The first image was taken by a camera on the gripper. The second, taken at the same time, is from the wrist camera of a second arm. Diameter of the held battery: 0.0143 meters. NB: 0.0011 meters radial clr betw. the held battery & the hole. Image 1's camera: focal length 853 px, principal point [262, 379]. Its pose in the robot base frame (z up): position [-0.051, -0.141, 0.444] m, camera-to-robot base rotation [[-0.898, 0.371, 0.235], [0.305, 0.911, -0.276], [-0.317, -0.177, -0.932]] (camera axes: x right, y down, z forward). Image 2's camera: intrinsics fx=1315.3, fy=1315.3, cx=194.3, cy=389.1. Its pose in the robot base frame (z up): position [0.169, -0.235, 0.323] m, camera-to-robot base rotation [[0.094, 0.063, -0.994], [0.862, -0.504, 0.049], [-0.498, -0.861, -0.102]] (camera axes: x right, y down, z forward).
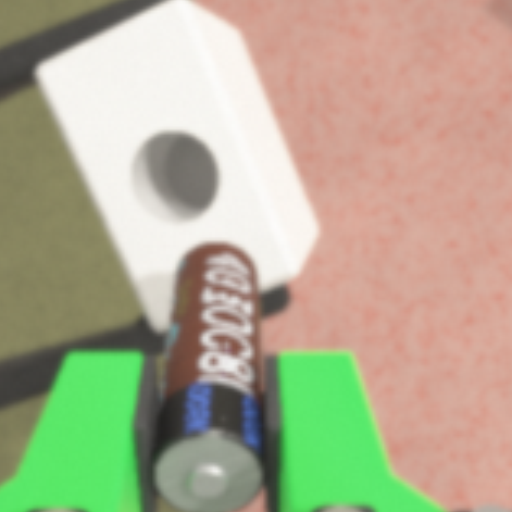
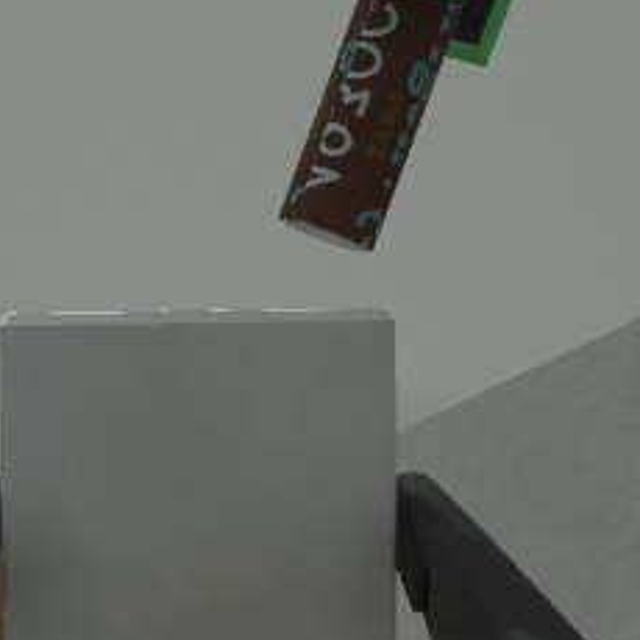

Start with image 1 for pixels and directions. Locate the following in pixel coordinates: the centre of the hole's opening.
[174, 177]
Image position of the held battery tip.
[216, 277]
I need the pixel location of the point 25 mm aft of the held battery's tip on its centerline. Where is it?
[213, 361]
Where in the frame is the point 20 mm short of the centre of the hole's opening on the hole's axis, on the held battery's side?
[145, 186]
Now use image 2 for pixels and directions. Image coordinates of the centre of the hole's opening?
[199, 310]
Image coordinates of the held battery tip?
[324, 236]
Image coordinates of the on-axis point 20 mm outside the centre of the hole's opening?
[197, 166]
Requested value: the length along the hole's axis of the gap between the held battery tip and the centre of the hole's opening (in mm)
10.3
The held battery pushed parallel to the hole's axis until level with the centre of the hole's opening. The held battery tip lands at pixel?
[324, 309]
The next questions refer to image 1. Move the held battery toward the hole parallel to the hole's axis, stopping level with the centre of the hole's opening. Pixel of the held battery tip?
[227, 267]
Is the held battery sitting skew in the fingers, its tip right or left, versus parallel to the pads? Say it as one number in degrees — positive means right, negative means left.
0
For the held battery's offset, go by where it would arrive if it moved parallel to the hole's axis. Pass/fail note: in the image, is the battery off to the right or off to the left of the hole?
Off to the right
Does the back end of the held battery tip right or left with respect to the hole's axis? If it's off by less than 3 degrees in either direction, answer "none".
right
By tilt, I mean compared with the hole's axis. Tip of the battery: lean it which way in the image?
Right
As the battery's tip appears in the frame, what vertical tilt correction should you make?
Tip tilted down
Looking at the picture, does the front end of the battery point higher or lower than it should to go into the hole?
higher
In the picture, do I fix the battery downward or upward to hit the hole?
Fix it upward in the picture.
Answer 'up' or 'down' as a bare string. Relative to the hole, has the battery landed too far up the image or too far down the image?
down
